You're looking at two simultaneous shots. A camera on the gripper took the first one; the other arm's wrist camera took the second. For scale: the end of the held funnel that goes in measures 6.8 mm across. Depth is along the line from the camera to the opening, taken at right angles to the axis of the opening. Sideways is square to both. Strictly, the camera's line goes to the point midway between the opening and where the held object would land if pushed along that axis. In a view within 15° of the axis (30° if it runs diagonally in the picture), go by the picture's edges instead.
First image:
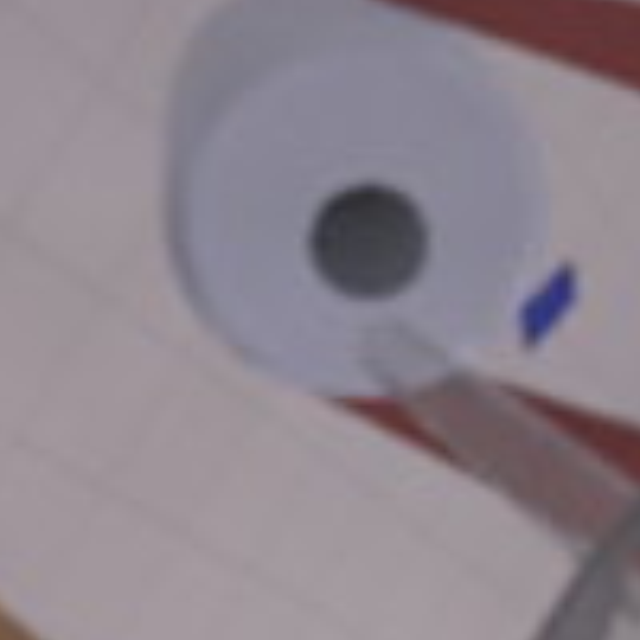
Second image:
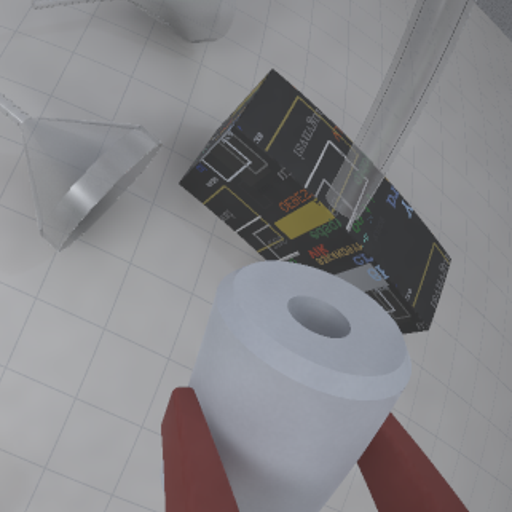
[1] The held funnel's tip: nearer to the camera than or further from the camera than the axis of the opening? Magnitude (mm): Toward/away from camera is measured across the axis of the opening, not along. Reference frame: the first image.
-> 3.9 mm further
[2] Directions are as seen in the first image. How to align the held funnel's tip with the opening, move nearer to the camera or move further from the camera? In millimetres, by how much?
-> 3.9 mm nearer
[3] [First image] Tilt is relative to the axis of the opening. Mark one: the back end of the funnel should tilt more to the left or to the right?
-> left
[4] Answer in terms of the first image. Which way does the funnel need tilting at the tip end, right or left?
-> Right
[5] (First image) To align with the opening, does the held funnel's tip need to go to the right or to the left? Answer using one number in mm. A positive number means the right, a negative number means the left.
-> 1.5
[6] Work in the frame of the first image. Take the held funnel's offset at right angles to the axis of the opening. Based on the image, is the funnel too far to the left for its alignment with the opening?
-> Yes
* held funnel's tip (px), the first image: (386, 347)
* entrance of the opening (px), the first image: (369, 242)
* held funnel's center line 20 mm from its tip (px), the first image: (479, 422)
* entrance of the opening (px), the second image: (319, 315)
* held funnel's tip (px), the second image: (342, 206)
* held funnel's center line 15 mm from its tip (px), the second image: (393, 114)
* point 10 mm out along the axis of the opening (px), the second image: (340, 260)
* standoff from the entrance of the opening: 18.7 mm
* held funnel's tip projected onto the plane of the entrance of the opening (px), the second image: (302, 319)
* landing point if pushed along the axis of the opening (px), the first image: (366, 286)
